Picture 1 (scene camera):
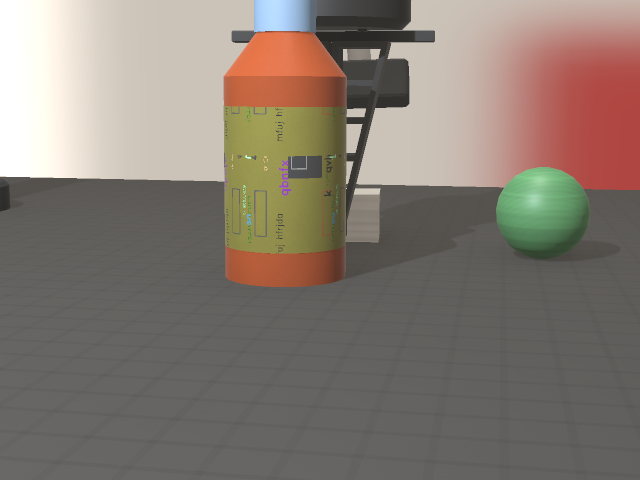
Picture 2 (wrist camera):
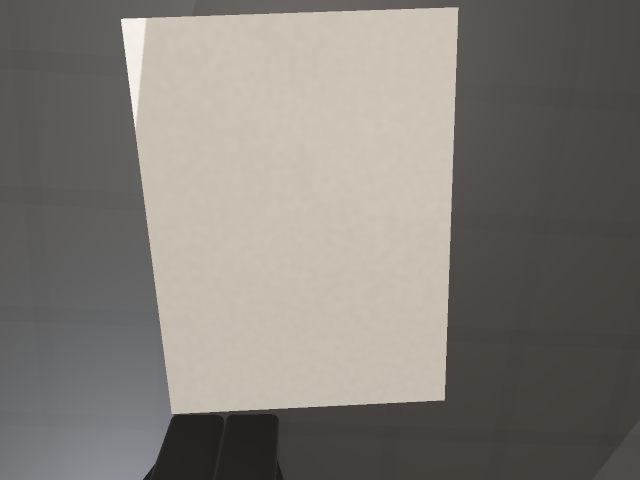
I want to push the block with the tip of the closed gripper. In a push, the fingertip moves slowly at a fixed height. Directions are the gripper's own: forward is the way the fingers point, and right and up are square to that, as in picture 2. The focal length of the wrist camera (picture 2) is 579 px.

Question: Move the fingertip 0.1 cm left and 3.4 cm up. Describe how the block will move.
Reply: It slides, and turns clockwise by about 15° (seen from above).

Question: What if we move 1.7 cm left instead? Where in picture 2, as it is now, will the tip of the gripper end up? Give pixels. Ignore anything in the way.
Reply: [111, 475]
